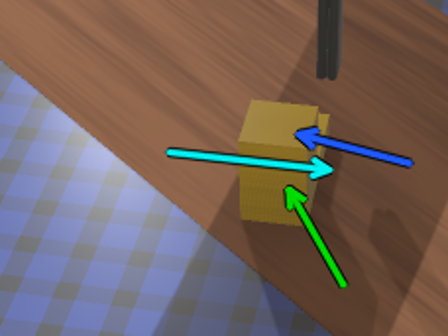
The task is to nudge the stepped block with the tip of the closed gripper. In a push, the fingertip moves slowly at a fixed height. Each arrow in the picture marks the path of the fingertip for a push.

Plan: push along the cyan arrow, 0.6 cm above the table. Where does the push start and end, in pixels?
From (169, 152) to (329, 169)

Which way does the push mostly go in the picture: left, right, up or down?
right

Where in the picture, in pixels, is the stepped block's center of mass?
(282, 158)

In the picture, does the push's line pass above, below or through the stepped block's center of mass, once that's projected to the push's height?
Above it

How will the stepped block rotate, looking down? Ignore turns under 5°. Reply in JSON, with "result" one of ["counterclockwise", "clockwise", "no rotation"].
{"result": "clockwise"}
